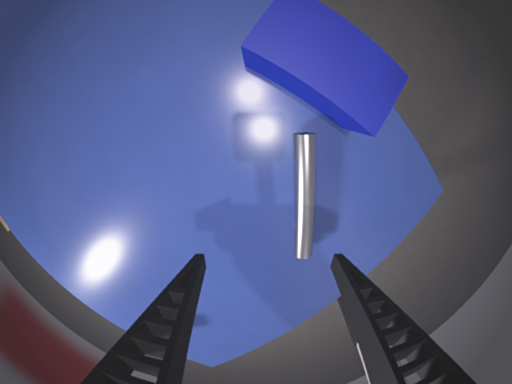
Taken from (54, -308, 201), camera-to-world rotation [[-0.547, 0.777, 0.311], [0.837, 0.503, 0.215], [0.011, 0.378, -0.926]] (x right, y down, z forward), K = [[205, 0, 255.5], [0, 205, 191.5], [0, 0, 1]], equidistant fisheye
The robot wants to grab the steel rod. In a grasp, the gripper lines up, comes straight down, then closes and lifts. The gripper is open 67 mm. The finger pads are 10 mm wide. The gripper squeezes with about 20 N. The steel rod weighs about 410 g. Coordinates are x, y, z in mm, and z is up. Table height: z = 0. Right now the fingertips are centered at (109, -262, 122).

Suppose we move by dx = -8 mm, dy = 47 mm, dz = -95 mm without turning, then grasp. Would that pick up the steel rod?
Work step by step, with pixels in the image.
Open fingertips: (272, 210) and (337, 210)
Their height above the table: 27 mm
Way in: clear.
Between the pads: nothing. They close 5 mm short of it.
Answer: No.
